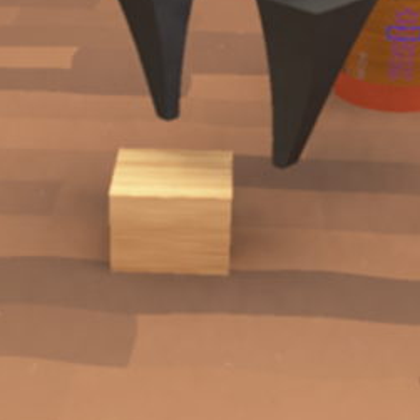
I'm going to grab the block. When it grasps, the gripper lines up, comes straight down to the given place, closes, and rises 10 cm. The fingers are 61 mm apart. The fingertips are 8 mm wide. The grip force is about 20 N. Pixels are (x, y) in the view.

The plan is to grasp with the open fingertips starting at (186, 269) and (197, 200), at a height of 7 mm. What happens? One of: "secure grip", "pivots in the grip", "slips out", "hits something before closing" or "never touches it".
secure grip
